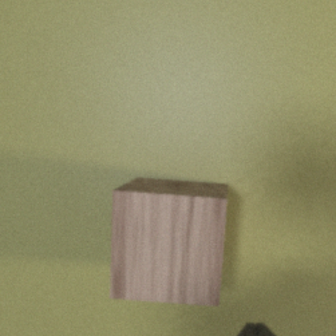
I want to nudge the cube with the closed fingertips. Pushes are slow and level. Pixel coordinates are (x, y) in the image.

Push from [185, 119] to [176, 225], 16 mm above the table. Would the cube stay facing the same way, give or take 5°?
Yes.

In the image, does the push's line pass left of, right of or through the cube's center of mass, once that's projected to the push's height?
Through it

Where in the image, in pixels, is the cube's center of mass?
[174, 236]

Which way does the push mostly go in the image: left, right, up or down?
down
